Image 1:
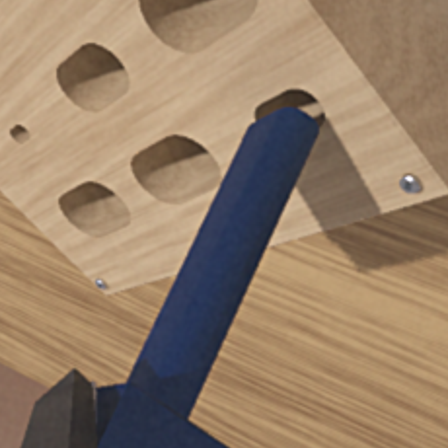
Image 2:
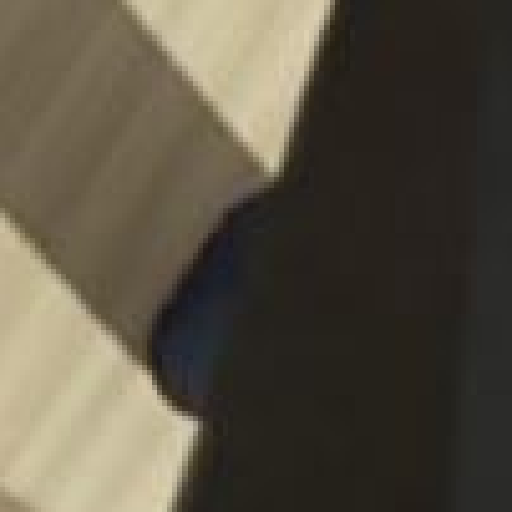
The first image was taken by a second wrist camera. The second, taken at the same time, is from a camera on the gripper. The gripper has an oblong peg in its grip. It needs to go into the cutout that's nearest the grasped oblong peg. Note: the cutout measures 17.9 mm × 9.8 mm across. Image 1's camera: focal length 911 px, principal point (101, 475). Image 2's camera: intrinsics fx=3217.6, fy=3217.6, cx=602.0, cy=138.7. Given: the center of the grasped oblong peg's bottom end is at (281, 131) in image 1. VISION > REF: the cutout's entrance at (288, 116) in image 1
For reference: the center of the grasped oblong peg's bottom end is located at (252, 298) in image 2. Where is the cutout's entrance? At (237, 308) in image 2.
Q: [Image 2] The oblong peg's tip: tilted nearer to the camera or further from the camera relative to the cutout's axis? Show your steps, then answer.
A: Tip at (252, 298)
10 mm back along its center line: (299, 278)
If it were straight, that would be at (319, 290)
The difference has a component of 17.8 px nearer to the camera
At about 12.86 px/mm, that's 17.8 / 12.86 = 1.4 mm
Its tail end leans asin(1.4 / 10) = 8° that way, so its tip points further from the camera
Answer: further
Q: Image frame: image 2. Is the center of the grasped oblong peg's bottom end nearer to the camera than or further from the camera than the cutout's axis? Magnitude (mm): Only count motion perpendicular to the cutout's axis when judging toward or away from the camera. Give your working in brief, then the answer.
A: Image 2: tip at (252, 298), cutout at (237, 308)
Image 1: tip at (281, 131), cutout at (288, 116)
Let g be the gap along the axis, d the offset away from image 2's camera, and s the offset downward in image 2
s ≈ -0.6 mm
In image 2 it looks 1.1 mm out along the axis: 0.46 g + 0.89 d = 1.1
In image 1 it looks 3.0 mm out along the axis: 0.78 g + 0.24 d - 0.58 s = 3.0
Solving: g = 3.6 mm, d = -0.6 mm
Answer: nearer, 0.6 mm
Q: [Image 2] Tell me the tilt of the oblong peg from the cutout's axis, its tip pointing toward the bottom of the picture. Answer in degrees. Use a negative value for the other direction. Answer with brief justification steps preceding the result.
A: Tip at (252, 298)
10 mm back along its center line: (299, 278)
If it were straight, that would be at (319, 290)
The difference has a component of 13.6 px toward the top of the picture
At about 14.58 px/mm, that's 13.6 / 14.58 = 0.9 mm
Its tail end leans asin(0.9 / 10) = 5° that way, so its tip points toward the bottom of the picture
Answer: 5
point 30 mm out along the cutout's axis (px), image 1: (209, 226)
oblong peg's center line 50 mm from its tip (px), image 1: (180, 349)
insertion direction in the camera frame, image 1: [0.55, -0.79, 0.26]
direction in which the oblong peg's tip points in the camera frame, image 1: [0.42, -0.88, 0.21]
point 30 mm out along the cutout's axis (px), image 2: (449, 283)
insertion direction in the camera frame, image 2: [-0.55, 0.10, 0.83]
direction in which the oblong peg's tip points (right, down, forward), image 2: [-0.42, 0.18, 0.89]
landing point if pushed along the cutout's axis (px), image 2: (229, 301)
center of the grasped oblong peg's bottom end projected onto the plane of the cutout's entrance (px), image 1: (290, 119)
